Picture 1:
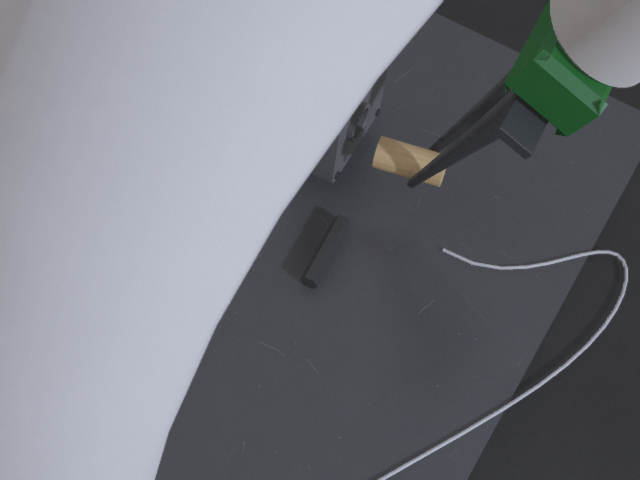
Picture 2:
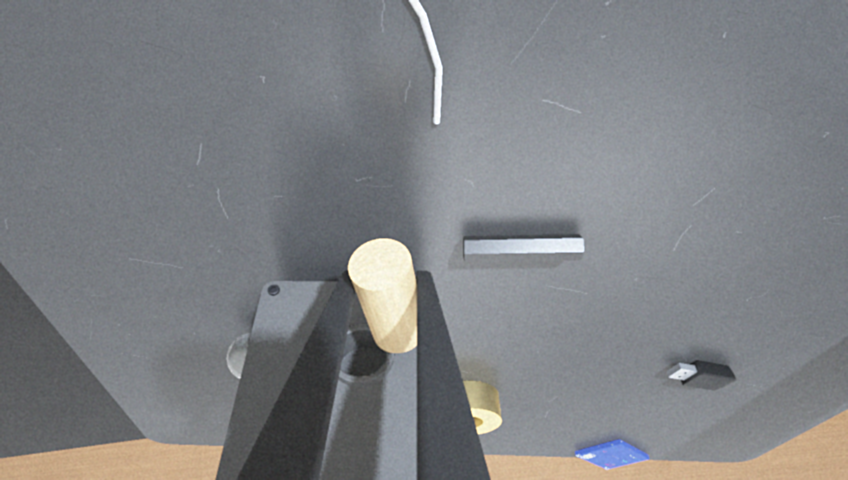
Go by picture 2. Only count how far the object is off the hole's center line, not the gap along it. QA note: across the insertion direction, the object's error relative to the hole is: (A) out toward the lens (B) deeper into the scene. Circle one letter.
A
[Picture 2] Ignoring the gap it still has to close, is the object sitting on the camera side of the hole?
Yes
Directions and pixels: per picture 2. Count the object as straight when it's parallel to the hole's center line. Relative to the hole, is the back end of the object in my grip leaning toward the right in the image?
No
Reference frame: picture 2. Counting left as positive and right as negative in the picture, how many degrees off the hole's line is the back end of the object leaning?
7.4°
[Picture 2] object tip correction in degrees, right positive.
-7.4
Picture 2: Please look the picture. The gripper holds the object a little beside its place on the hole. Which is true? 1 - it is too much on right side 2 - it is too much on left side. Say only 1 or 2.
1
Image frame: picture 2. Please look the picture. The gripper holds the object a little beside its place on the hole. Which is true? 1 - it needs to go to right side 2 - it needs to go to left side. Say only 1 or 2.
2
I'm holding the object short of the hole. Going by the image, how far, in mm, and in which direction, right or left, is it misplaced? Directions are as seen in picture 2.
15.4 mm, right
